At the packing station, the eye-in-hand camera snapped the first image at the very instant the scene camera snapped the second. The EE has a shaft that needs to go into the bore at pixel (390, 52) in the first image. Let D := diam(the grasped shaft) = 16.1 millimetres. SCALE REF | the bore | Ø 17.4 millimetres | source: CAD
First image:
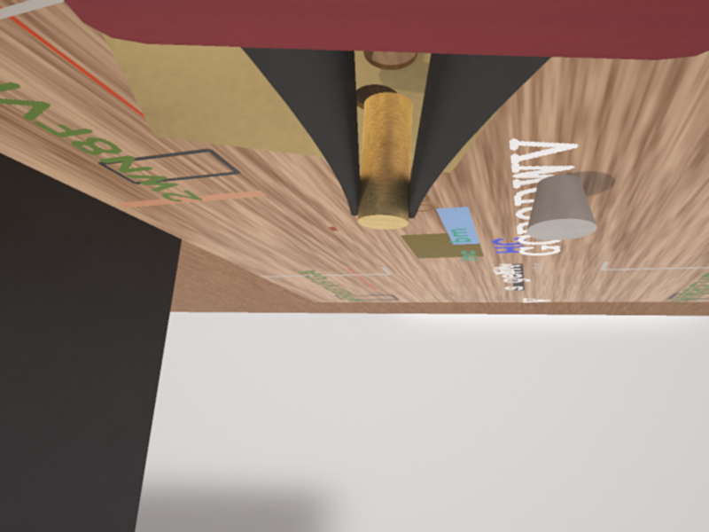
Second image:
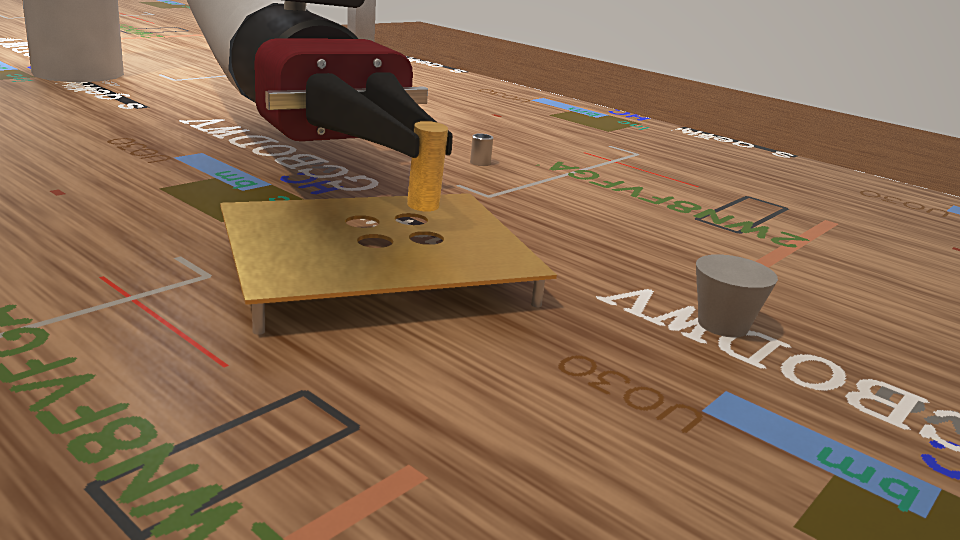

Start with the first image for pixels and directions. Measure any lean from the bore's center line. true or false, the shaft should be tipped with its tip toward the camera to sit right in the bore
false
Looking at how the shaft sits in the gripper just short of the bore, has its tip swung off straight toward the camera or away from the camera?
Its tip has swung 4° toward the camera.
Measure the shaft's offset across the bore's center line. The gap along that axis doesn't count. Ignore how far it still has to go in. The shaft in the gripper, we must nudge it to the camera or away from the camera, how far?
To the camera, 11.4 mm.
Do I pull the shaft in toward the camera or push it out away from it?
Pull it in toward the camera, 11.4 mm.
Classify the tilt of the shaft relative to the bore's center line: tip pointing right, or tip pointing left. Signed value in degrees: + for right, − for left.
0
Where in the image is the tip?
[388, 105]
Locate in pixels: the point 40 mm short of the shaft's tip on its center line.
[382, 220]
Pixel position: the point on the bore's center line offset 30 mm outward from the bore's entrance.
[386, 137]
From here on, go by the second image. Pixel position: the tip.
[423, 204]
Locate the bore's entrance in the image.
[411, 219]
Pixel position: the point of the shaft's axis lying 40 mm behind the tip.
[431, 128]
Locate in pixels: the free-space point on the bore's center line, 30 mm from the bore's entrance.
[414, 163]
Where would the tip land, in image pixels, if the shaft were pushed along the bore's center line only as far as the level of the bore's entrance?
[421, 226]
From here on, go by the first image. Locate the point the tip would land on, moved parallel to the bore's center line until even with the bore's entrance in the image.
[389, 75]
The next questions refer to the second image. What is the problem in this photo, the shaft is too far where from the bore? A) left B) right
B
